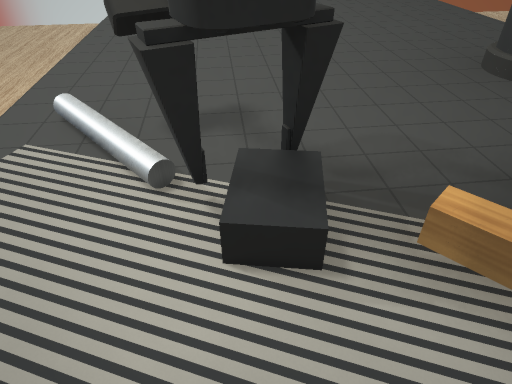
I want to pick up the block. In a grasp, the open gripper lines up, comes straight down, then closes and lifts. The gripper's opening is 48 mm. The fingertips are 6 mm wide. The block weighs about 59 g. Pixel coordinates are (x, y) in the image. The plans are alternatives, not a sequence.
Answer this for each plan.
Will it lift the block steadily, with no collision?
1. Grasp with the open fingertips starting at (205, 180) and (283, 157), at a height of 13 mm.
No.
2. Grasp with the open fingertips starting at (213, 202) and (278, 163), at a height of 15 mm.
No.
